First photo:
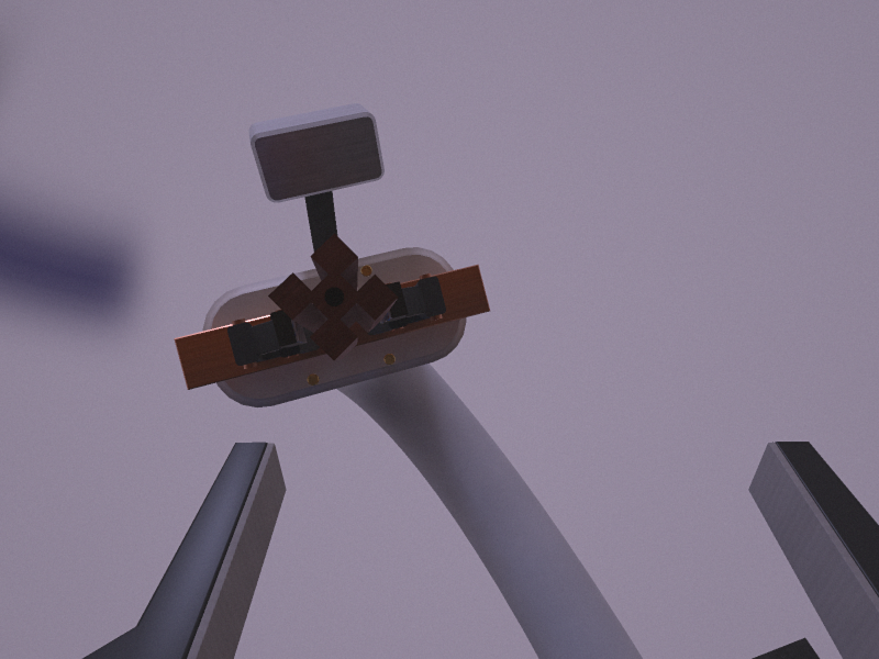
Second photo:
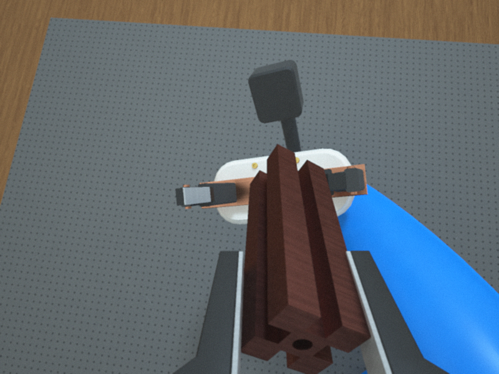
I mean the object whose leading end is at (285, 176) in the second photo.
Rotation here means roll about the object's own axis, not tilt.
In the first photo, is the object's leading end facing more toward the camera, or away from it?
Toward

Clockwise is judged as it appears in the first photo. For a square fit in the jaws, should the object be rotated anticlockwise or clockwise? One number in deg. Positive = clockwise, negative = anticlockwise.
30
